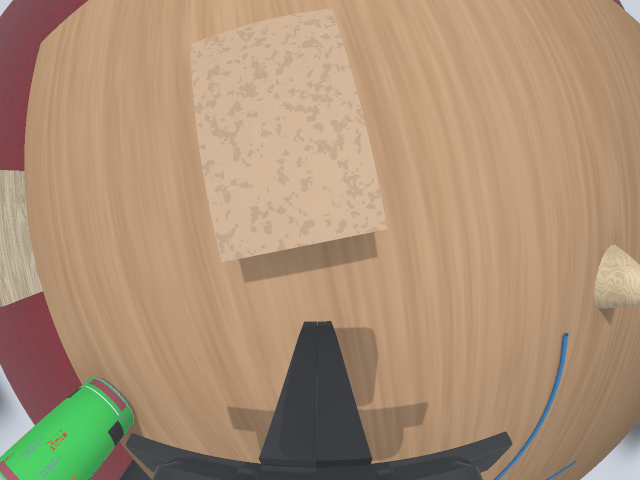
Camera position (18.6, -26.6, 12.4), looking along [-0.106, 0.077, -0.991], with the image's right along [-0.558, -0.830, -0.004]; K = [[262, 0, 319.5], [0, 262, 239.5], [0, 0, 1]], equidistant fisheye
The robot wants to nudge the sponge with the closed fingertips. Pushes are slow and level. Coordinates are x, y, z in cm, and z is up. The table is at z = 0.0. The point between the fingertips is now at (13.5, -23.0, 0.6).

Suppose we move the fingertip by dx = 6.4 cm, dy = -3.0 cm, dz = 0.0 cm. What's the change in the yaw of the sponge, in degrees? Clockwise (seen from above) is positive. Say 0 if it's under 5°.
0

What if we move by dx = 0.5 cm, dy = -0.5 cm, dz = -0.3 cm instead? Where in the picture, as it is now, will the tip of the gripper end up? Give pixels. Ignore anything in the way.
(319, 317)
